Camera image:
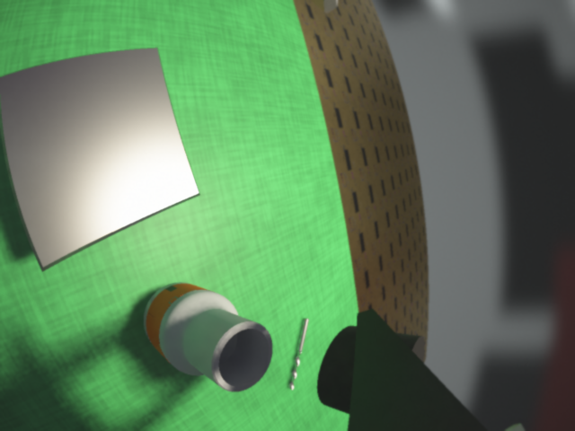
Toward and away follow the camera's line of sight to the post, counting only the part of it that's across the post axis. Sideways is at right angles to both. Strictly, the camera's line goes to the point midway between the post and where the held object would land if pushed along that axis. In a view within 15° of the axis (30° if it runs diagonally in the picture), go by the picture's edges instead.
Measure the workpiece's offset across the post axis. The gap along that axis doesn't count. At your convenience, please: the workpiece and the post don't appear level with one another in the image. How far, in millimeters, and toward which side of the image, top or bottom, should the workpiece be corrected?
Toward the bottom, 10 mm

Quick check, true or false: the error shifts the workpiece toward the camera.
False
